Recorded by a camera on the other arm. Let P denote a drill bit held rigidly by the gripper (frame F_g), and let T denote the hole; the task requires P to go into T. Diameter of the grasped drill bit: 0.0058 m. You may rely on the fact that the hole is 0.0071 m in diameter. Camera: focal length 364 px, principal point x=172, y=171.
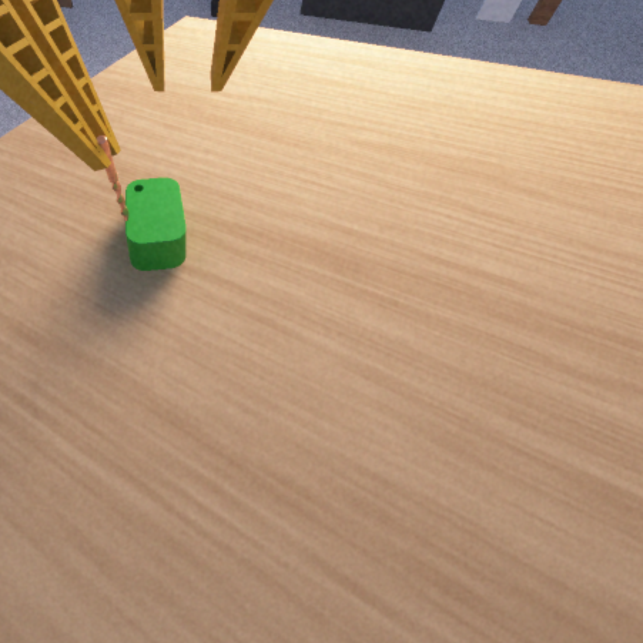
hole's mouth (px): x=138, y=188
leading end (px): x=126, y=217
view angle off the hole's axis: 47 degrees
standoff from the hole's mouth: 1.7 mm
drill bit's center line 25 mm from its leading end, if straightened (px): x=122, y=191
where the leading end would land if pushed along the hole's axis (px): x=126, y=219

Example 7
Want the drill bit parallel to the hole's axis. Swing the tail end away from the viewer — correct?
yes

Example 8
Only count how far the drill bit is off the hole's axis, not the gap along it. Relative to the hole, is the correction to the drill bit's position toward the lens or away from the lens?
Away from the lens

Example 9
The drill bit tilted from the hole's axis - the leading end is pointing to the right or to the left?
right

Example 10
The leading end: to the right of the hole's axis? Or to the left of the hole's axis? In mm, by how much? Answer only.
11.6 mm left
